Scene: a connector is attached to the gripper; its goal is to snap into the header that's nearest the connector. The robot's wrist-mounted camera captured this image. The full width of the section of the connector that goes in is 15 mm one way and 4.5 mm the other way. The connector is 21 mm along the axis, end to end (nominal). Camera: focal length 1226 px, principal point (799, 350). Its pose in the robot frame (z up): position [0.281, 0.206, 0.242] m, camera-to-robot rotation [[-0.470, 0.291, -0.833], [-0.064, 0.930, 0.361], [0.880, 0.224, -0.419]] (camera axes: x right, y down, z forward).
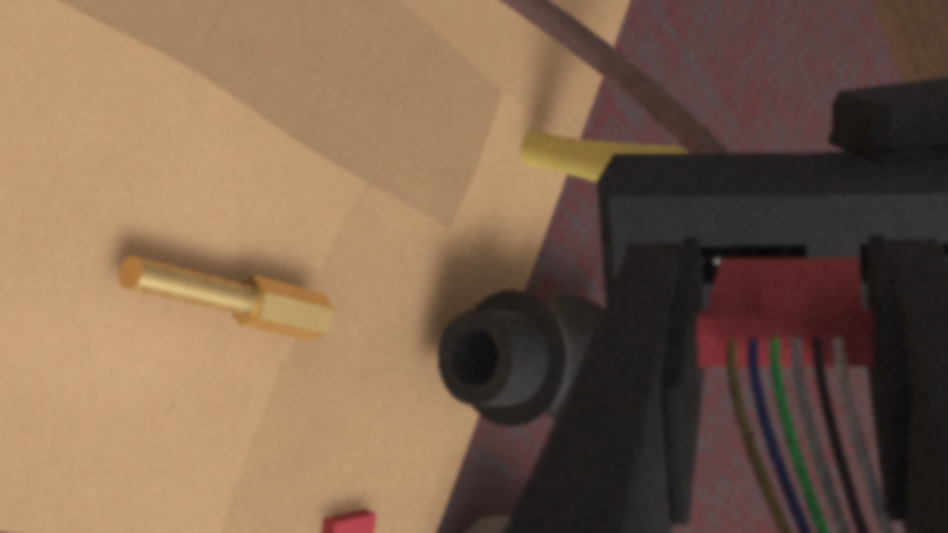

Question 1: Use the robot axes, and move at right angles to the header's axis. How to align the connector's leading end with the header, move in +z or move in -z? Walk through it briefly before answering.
Move right ≈ -5.5 mm, along [-0.48, 0.00, 0.88]
Move away from the camera ≈ 2.0 mm, along [0.00, 1.00, 0.00]
z: -5.5 × 0.88 + 2.0 × 0.0 = -4.8 mm
Answer: -z
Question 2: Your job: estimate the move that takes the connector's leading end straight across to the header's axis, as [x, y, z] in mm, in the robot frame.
[2.6, 2.0, -4.9]
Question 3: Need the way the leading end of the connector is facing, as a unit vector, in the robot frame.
[-0.89, 0.01, -0.46]
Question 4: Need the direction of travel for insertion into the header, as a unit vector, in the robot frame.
[-0.88, 0.00, -0.48]
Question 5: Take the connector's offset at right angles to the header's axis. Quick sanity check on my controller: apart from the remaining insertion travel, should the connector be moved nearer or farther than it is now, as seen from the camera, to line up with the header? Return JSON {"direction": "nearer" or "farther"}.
{"direction": "farther"}
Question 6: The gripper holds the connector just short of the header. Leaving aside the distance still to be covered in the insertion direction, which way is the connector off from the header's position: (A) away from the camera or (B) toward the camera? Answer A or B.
B
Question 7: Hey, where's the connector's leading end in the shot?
(789, 277)
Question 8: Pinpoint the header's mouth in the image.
(741, 265)
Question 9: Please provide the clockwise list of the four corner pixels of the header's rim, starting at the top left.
(675, 246), (806, 244), (807, 283), (677, 285)
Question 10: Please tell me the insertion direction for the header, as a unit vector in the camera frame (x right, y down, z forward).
[-0.01, -0.36, 0.93]
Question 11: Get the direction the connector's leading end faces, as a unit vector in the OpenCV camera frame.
[0.02, -0.35, 0.94]
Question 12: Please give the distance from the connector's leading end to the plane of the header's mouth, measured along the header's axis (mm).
9.5 mm
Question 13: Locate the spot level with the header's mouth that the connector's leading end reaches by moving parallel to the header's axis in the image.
(789, 252)
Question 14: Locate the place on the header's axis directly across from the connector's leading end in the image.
(738, 290)
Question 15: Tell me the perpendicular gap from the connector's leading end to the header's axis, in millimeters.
5.9 mm
